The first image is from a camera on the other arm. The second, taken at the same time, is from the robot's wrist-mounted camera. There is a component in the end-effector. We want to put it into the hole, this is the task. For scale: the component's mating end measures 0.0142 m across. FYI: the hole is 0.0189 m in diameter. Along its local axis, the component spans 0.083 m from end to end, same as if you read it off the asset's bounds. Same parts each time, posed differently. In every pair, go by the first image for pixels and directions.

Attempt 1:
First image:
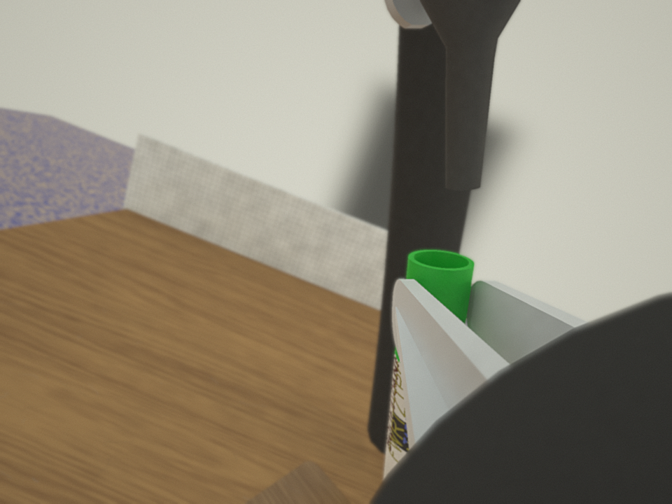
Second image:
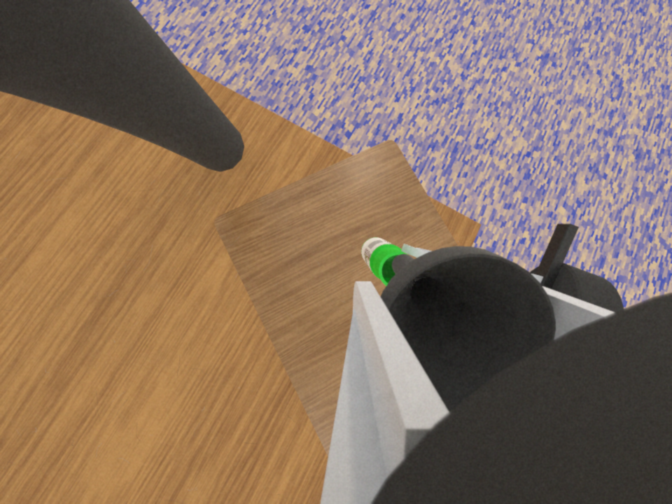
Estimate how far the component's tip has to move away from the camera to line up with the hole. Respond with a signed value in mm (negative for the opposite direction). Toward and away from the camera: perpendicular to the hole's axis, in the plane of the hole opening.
-6
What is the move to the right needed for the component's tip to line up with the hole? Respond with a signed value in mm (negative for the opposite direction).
-4
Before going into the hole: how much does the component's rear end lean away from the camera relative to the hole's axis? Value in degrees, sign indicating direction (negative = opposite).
-6
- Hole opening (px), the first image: (440,259)
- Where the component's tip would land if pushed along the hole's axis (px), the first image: (453,255)
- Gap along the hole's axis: 25 mm

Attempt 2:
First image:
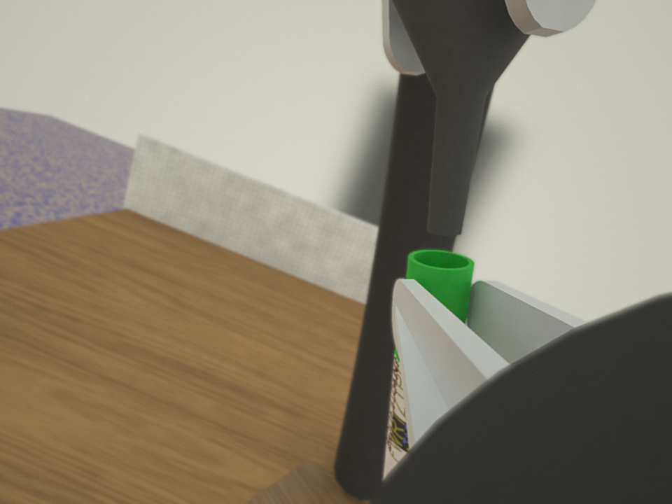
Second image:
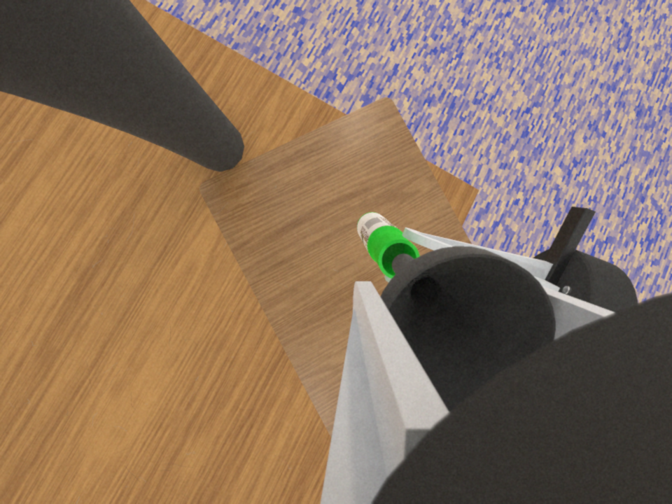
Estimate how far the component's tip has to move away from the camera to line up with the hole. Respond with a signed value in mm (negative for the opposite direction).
0
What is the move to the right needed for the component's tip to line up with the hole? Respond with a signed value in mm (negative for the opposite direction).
0
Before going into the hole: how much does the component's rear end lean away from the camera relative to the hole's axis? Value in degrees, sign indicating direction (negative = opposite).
0
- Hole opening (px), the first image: (440,259)
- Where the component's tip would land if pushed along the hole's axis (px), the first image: (440,259)
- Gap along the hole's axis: 10 mm

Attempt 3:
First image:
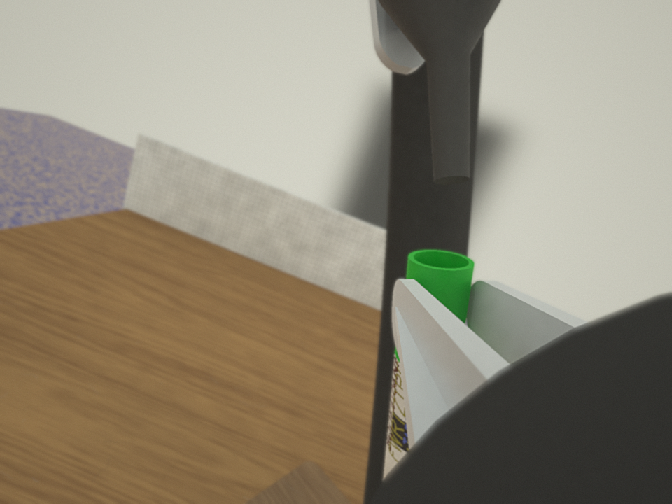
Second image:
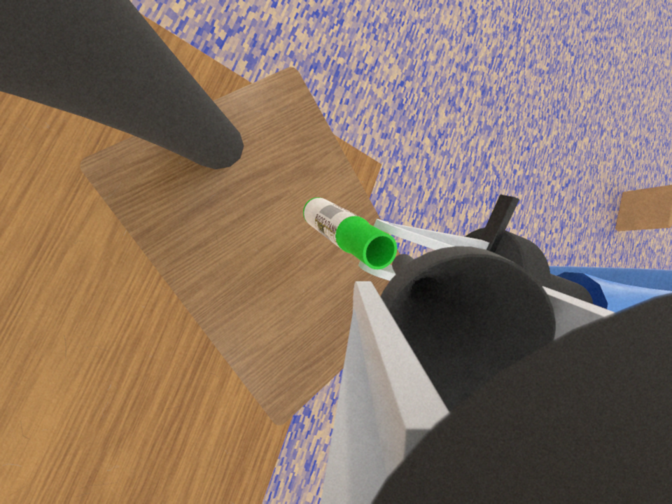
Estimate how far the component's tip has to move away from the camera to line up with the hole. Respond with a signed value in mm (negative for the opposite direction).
-2
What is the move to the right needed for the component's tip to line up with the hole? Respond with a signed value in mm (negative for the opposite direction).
0
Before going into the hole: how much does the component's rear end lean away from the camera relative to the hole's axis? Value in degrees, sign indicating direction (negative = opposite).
19
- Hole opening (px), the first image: (440,259)
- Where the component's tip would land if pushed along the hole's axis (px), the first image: (441,257)
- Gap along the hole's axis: 27 mm

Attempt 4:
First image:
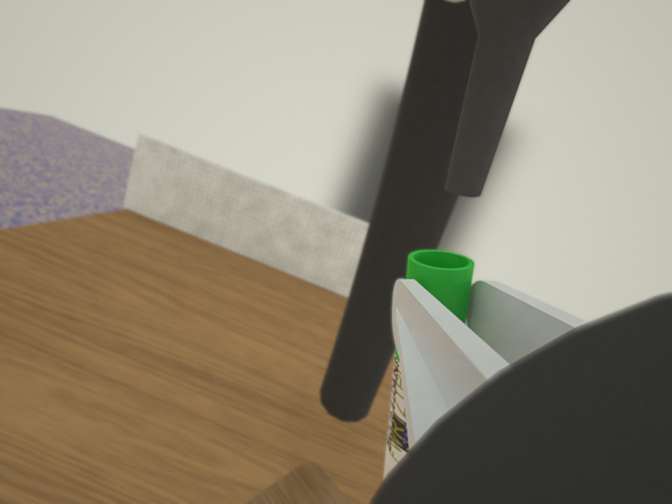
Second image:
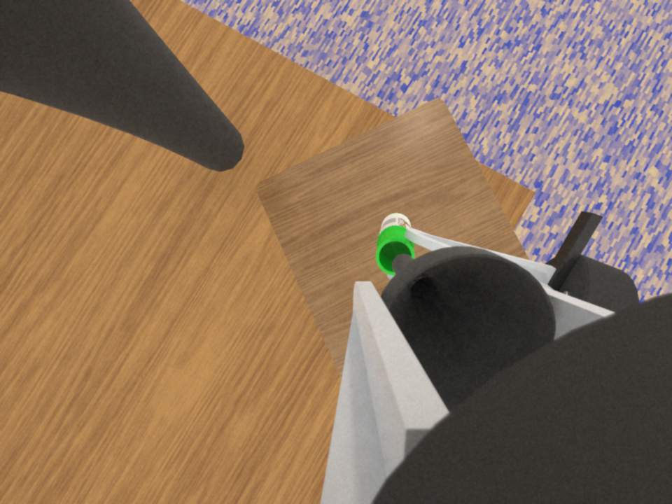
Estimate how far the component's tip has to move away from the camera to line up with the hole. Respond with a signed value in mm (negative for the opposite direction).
2
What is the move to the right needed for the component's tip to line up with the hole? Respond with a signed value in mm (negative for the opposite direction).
-4
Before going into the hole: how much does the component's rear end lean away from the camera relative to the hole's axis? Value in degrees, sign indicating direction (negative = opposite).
-9
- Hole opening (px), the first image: (440,259)
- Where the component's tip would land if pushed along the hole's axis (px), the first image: (453,262)
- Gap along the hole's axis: 24 mm

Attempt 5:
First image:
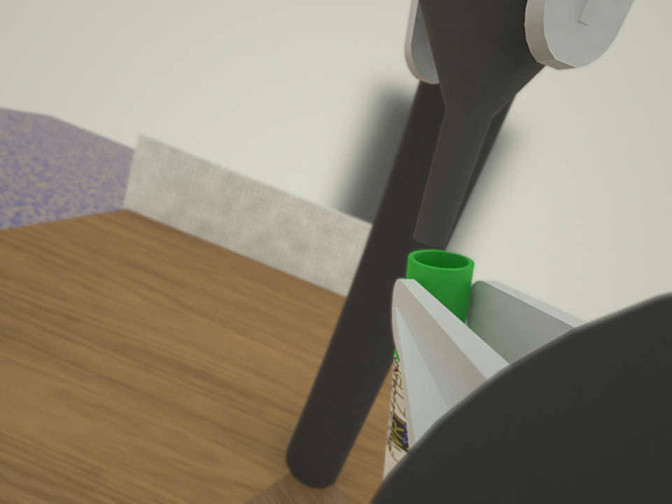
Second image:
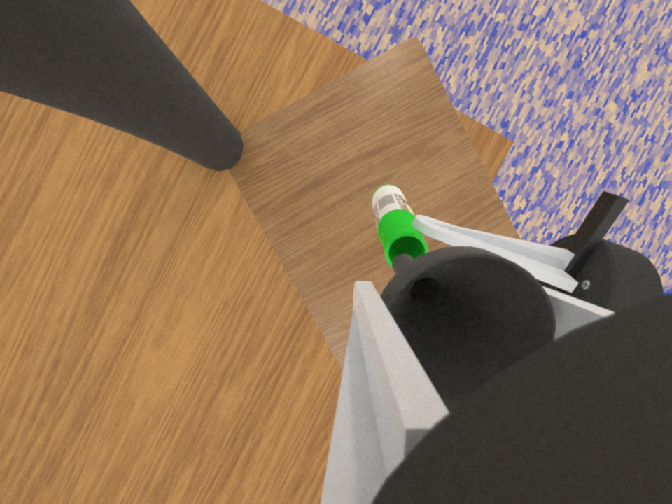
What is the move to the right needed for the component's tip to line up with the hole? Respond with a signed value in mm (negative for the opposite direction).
5
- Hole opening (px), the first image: (440,259)
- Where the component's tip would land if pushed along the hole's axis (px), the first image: (427,258)
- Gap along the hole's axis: 6 mm

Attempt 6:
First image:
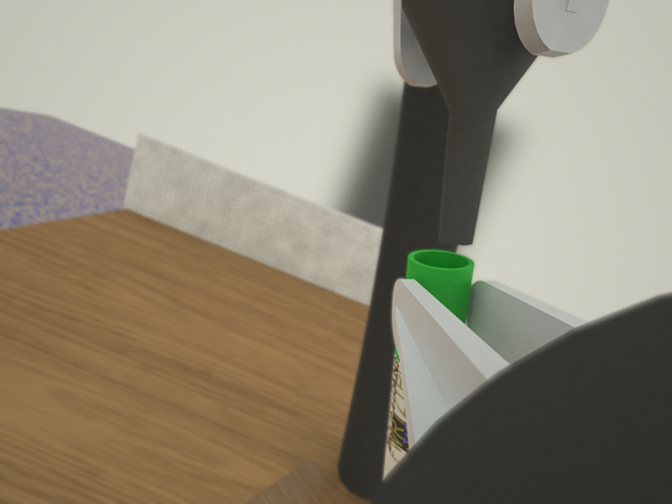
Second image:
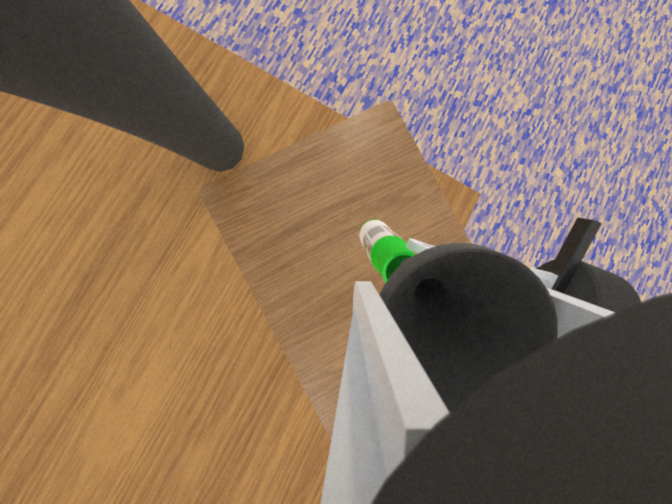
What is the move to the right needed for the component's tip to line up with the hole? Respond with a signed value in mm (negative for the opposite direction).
-4
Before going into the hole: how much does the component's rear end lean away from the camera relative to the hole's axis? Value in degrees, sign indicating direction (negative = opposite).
4
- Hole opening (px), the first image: (440,259)
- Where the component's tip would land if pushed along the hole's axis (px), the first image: (452,259)
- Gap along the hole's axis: 7 mm
